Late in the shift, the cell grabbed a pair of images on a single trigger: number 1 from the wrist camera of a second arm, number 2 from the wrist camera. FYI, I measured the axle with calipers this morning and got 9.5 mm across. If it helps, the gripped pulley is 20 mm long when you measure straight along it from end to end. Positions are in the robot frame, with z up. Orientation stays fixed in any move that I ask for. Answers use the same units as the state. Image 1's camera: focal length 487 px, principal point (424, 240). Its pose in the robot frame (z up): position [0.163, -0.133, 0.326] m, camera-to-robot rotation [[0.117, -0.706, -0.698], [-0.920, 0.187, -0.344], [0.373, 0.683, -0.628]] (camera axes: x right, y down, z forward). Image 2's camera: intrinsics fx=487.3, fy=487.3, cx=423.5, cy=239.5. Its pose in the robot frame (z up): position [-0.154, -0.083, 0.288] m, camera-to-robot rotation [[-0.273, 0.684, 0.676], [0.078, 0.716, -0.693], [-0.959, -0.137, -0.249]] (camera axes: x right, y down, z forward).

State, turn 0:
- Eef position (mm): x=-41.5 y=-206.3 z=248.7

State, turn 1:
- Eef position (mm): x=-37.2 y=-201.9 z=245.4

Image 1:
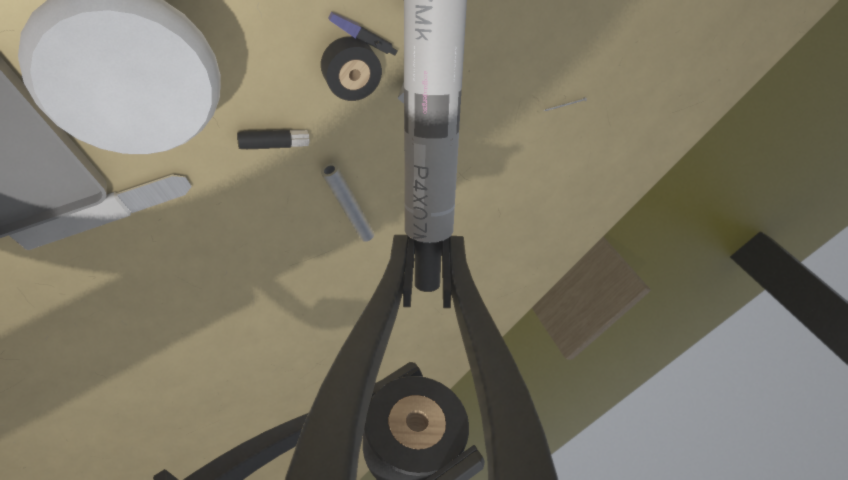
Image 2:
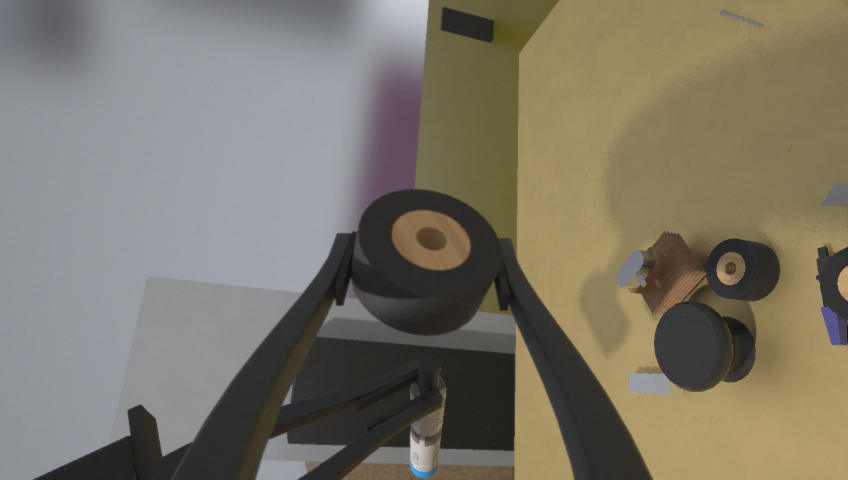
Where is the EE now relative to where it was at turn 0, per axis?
x=4.3 y=4.4 z=-3.3

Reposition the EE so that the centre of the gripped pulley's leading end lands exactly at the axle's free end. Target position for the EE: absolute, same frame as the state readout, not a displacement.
x=24.2 y=-207.7 z=222.6

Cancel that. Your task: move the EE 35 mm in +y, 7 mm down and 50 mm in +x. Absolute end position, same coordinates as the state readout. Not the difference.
x=12.8 y=-166.9 z=238.4
